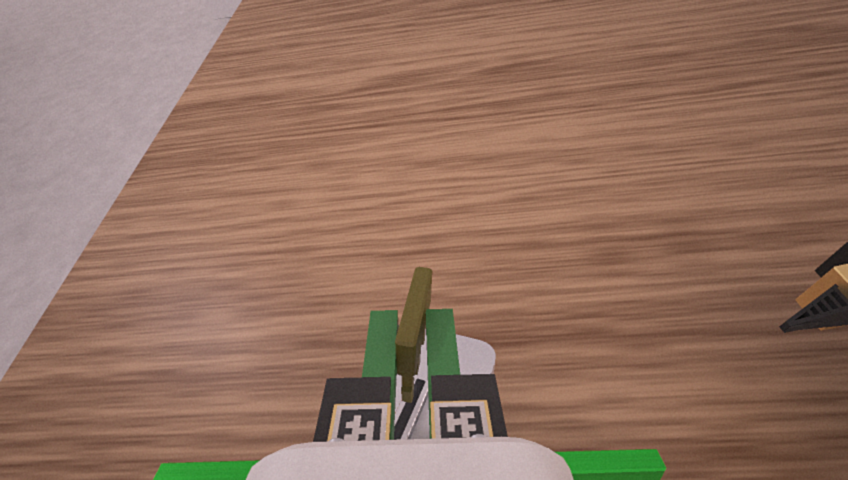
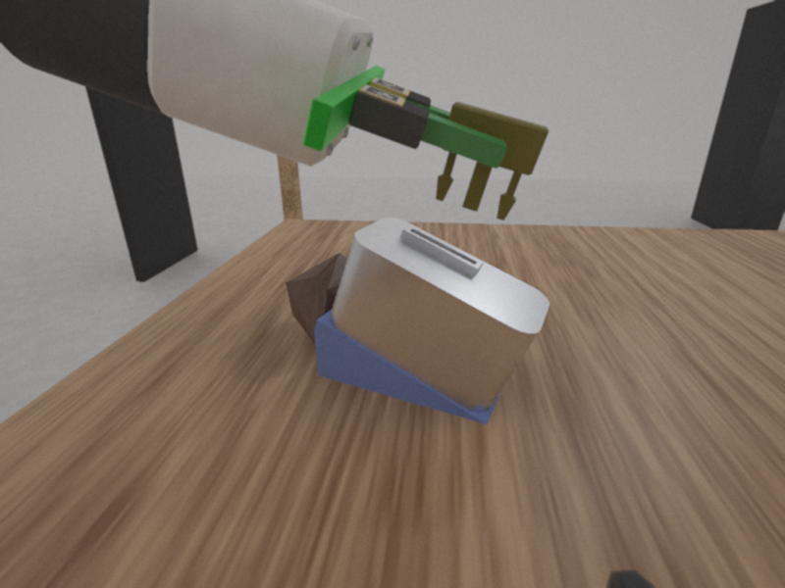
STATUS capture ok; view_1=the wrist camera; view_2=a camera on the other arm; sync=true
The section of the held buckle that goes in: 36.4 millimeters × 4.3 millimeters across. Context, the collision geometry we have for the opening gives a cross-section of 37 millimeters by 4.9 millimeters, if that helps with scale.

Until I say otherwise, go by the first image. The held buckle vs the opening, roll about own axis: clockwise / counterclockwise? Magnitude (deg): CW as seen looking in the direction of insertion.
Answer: 11° counterclockwise

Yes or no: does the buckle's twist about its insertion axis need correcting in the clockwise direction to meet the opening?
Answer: Yes

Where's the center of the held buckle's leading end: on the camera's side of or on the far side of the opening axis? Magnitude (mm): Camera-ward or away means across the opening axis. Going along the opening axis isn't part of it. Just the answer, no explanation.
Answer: 3.7 mm to the far side

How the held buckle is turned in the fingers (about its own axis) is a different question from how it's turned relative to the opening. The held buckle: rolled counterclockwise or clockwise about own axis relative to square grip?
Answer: clockwise

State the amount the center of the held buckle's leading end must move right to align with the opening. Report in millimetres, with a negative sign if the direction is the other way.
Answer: -3.9

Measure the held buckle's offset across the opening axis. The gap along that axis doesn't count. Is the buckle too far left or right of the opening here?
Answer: right

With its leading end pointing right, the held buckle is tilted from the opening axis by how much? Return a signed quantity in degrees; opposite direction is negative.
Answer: -2

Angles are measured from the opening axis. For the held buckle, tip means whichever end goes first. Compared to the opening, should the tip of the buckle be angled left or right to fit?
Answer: Right.

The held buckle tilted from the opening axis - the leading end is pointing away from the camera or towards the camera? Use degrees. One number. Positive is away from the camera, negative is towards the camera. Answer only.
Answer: 6

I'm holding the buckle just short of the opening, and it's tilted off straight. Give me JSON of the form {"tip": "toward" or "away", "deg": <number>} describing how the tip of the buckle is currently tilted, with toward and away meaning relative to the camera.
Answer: {"tip": "away", "deg": 6}
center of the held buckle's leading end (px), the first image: (414, 368)
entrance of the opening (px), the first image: (407, 410)
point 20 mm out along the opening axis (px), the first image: (405, 381)
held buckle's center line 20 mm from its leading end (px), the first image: (414, 338)
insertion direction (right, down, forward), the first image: [0.02, 0.85, 0.53]
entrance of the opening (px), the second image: (443, 246)
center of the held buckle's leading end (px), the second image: (470, 208)
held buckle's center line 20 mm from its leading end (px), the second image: (483, 166)
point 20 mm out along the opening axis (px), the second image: (458, 209)
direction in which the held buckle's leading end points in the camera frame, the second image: [-0.20, 0.80, 0.56]
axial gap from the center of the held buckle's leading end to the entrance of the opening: 23.7 mm
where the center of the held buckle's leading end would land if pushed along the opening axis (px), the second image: (450, 251)
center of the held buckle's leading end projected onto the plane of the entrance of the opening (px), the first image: (415, 403)
